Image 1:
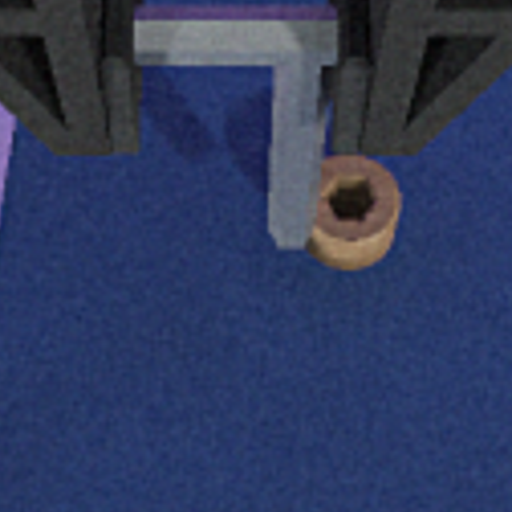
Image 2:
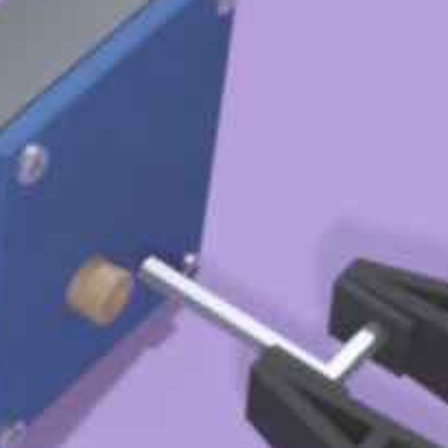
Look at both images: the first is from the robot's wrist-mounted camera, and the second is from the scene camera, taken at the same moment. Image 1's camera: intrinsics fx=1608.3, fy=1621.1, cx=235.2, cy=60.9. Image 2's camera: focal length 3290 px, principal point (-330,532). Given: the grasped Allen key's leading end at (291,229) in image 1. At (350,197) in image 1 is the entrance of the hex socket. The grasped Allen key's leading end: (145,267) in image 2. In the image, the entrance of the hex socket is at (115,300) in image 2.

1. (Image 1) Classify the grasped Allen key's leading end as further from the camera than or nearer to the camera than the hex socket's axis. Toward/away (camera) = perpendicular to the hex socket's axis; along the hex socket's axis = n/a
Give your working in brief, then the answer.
Image 1: tip at (291,229), hex socket at (350,197)
Image 2: tip at (145,267), hex socket at (115,300)
Let g be the gap along the axis, d the offset away from image 1's camera, and s the offset to the right in image 1
s ≈ -5.4 mm
In image 1 it looks -3.9 mm out along the axis: 0.42 g + 0.91 d + 0.04 s = -3.9
In image 2 it looks 1.2 mm out along the axis: 0.93 g + 0.28 d - 0.23 s = 1.2
Solving: g = 1.4 mm, d = -4.7 mm
Answer: Nearer
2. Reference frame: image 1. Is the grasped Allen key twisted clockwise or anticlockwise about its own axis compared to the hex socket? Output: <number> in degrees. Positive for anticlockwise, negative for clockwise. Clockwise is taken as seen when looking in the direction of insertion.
5
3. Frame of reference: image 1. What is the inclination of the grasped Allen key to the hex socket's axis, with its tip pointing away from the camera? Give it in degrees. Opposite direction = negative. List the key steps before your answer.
Tip at (291,229)
30 mm back along its center line: (302,83)
If it were straight, that would be at (302,83)
The difference has a component of 0.0 px nearer to the camera
At about 10.84 px/mm, that's 0.0 / 10.84 = 0.0 mm
Its back end leans asin(0.0 / 30) = 0° that way
Answer: 0
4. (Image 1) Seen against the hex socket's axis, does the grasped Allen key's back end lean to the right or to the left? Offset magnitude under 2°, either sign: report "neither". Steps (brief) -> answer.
Tip at (291,229)
30 mm back along its center line: (302,83)
If it were straight, that would be at (302,83)
The difference has a component of 0.0 px to the right
At about 12.24 px/mm, that's 0.0 / 12.24 = 0.0 mm
Its back end leans asin(0.0 / 30) = 0° that way
Answer: neither
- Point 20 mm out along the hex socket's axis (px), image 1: (364,104)
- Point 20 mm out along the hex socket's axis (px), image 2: (210,360)
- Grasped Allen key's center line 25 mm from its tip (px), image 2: (265,342)
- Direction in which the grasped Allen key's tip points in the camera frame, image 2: [-0.73, -0.53, 0.43]
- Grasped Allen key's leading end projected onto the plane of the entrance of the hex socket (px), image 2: (138,263)
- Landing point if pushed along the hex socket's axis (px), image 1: (290,235)
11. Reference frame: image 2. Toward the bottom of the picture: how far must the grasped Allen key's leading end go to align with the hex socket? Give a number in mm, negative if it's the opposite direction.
7.2
